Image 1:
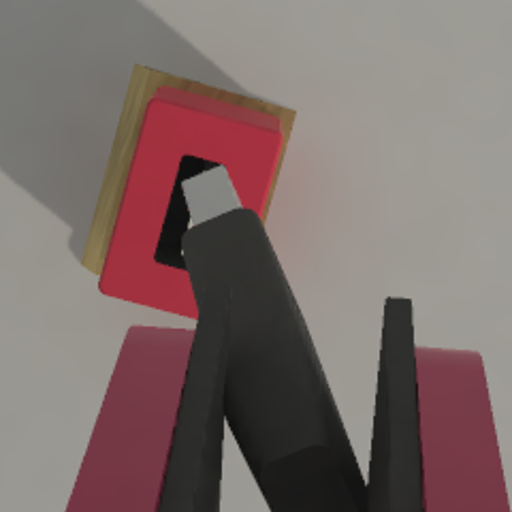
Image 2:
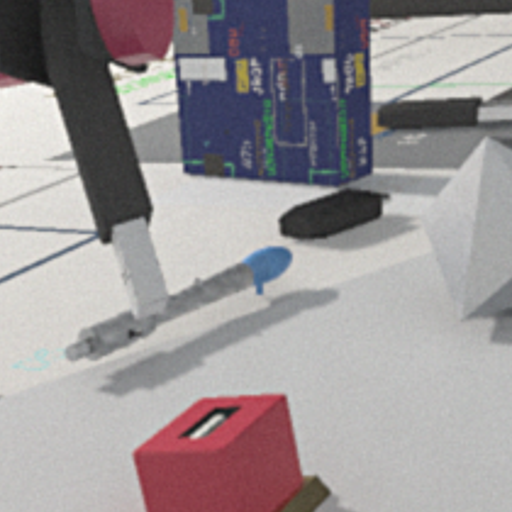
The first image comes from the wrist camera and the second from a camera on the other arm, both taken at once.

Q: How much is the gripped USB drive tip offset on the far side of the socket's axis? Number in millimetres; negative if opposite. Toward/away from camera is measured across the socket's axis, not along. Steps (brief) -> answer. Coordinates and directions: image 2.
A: Tip at [151, 309], socket at [210, 421]
Gap along the axis ≈ 18.8 mm
Pushed straight in, it lands at [179, 431]
Its miss has a component of 2.6 px closer to the camera
Scale that way ≈ 2.05 px/mm
Offset = 2.6 / 2.05 = 1.3 mm
=> -1.3
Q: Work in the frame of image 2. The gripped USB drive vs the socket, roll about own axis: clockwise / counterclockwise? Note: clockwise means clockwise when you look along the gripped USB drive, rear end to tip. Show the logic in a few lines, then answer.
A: Across its tip, its midline runs from [136, 314] to [166, 304]
Matched to the socket, that would run from [139, 314] to [164, 304]
So it's rolled about 38° counterclockwise
=> Counterclockwise
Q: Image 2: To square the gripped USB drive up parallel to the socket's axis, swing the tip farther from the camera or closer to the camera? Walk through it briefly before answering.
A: If it were straight, the gripped USB drive would be seen about 77° from end-on
It's seen about 97° from end-on
Its rear end leans 97 - 77 = 20° farther from the camera, so its tip points closer to the camera
=> Farther
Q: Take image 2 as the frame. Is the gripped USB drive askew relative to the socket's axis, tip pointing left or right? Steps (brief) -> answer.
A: Tip at [151, 309]
30 mm back along its center line: [89, 108]
If it were straight, that would be at [103, 95]
The difference has a component of 17.2 px left
At about 7.22 px/mm, that's 17.2 / 7.22 = 2.4 mm
Its rear end leans asin(2.4 / 30) = 5° that way, so its tip points right
=> Right
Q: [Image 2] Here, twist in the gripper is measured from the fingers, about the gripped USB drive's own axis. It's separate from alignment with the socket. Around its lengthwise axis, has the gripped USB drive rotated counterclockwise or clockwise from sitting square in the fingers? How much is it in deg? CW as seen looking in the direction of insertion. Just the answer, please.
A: Counterclockwise, 24°
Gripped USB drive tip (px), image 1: [224, 221]
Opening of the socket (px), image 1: [189, 213]
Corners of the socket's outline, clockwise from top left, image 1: [182, 152], [227, 165], [197, 273], [152, 261]
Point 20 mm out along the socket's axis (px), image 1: [180, 249]
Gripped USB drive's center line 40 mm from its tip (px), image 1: [302, 465]
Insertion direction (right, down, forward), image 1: [-0.03, -0.15, 0.99]
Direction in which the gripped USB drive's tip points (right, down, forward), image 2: [0.30, 0.96, 0.01]
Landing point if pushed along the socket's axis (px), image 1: [228, 191]
